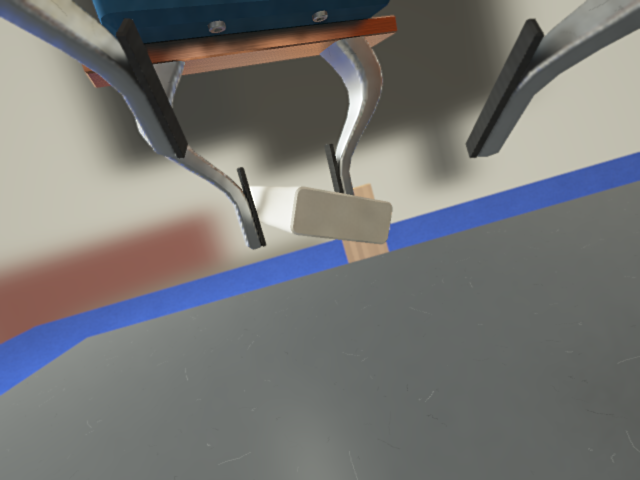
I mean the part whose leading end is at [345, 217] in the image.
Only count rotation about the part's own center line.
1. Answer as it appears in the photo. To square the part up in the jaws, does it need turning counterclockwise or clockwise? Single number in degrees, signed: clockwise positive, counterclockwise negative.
-25

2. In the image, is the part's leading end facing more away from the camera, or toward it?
Toward

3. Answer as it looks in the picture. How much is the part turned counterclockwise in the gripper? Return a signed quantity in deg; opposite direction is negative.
-25
